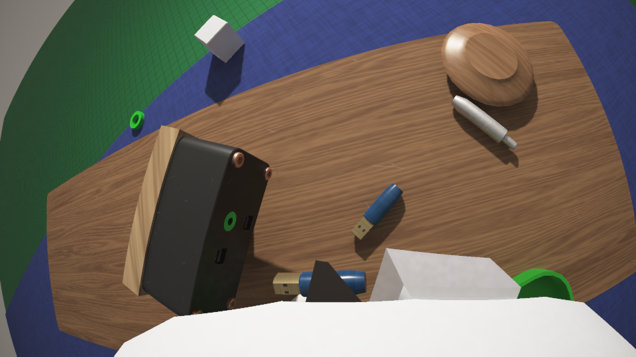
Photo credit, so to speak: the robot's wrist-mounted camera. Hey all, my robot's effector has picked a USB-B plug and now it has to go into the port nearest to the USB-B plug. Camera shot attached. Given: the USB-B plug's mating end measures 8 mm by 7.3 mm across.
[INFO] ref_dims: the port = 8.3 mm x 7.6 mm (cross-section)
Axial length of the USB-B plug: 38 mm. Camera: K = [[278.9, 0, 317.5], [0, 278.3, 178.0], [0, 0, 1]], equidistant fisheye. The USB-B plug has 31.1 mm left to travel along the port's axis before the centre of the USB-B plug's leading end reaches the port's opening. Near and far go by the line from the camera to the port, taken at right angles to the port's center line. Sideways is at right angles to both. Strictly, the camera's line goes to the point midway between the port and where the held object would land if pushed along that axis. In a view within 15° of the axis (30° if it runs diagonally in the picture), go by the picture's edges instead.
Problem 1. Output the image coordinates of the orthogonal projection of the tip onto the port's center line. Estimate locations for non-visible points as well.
[277, 281]
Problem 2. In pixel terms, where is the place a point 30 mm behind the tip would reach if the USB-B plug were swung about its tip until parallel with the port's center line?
[341, 308]
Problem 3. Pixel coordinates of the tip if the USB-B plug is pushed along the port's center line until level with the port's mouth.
[220, 259]
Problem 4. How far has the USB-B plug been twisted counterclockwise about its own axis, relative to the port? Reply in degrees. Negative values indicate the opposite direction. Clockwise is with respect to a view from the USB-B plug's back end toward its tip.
20
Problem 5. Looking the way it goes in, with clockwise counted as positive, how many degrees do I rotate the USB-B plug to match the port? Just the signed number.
+20
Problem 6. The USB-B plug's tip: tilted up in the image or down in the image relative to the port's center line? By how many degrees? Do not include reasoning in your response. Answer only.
Down, 20°
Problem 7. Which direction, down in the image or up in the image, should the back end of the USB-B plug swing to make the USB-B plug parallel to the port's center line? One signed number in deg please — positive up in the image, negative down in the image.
-20
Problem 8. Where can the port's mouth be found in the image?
[220, 256]
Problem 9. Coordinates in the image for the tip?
[276, 284]
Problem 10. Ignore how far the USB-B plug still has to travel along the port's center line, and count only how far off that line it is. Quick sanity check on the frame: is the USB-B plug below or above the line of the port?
Below
